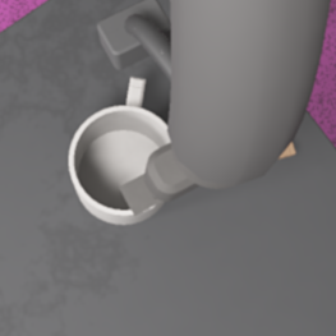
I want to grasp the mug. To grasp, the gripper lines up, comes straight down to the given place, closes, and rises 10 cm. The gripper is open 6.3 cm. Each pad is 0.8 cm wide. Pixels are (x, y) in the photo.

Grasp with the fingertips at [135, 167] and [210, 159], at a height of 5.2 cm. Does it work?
Yes.
